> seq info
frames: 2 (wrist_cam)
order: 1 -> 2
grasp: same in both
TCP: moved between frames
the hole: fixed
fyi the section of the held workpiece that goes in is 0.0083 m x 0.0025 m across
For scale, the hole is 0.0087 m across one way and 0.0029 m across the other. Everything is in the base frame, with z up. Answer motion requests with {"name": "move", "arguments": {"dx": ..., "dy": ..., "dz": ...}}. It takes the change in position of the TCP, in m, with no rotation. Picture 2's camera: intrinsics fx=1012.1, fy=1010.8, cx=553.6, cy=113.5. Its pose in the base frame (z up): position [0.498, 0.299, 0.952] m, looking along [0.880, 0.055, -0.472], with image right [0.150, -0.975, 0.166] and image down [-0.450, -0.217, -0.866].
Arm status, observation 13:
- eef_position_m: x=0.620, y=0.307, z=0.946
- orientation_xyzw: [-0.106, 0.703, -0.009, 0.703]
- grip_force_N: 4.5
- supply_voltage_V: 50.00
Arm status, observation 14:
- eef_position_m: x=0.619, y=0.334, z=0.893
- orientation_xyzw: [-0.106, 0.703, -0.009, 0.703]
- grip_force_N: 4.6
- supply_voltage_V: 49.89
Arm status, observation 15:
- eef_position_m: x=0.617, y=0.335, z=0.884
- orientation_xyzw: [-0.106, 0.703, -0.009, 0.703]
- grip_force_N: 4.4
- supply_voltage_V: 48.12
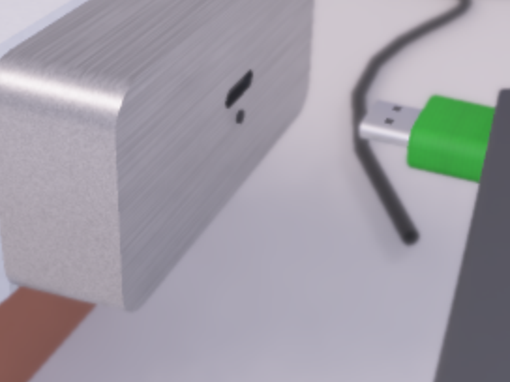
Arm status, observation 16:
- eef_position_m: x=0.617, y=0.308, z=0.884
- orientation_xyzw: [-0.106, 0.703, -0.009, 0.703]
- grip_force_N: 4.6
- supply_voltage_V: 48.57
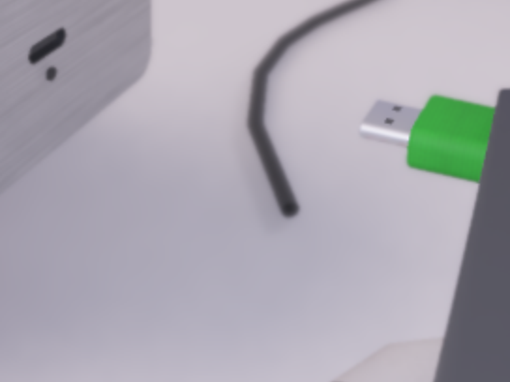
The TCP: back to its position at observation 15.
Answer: {"name": "move", "arguments": {"dx": 0.000, "dy": 0.027, "dz": 0.000}}

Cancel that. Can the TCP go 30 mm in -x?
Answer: {"name": "move", "arguments": {"dx": -0.030, "dy": 0.000, "dz": 0.000}}
